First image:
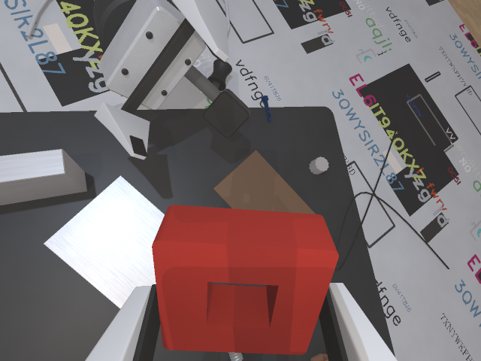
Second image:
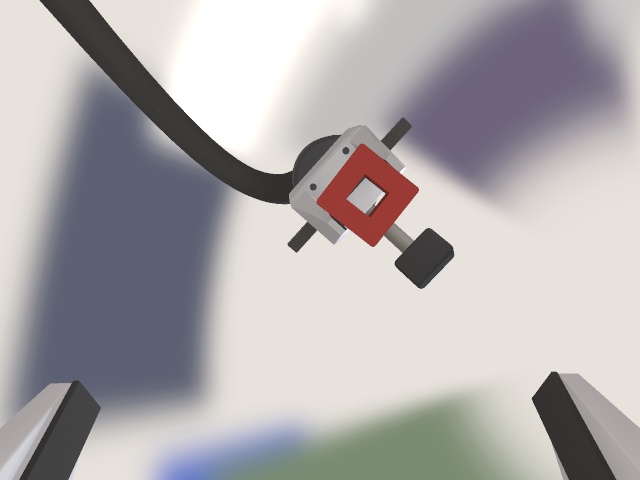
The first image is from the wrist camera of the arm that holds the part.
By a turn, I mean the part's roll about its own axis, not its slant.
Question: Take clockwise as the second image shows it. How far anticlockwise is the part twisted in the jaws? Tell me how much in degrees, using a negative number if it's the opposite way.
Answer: +4.6

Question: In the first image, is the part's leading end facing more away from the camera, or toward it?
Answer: away

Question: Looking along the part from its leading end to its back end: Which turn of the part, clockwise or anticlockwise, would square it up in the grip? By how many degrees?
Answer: clockwise, 4.6 deg

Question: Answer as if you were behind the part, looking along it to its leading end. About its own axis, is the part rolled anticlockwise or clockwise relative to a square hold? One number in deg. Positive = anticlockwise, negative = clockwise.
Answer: -4.6
